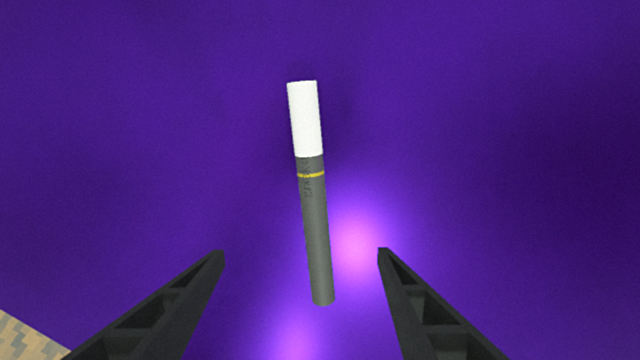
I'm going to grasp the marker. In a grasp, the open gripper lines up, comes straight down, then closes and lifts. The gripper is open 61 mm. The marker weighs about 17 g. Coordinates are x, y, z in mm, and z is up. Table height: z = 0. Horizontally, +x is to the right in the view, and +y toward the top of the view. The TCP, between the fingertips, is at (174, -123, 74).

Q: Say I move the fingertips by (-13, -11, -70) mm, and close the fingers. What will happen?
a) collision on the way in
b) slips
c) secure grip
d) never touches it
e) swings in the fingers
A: c
